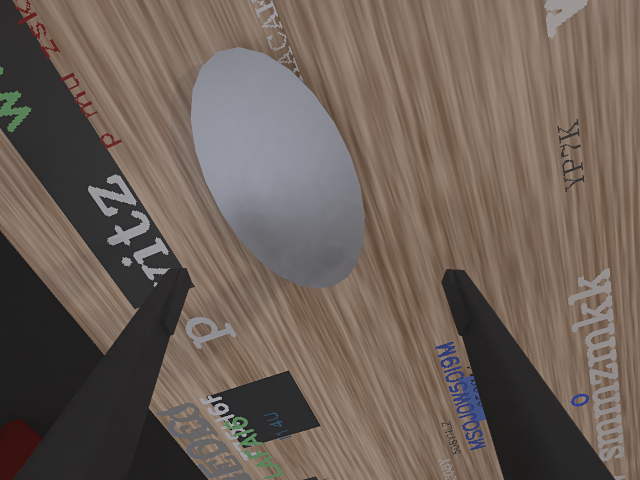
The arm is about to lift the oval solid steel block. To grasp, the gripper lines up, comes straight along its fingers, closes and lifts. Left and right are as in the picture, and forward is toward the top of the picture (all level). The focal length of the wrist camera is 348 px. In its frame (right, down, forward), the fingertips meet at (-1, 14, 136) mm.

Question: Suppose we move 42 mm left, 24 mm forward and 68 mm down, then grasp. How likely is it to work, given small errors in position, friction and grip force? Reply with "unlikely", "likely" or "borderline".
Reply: unlikely

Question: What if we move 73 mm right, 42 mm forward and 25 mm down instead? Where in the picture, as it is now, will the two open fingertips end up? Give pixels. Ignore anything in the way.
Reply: (375, 152) and (616, 154)

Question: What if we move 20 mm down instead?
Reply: (204, 252) and (428, 253)

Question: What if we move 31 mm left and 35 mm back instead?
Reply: (130, 346) and (361, 346)
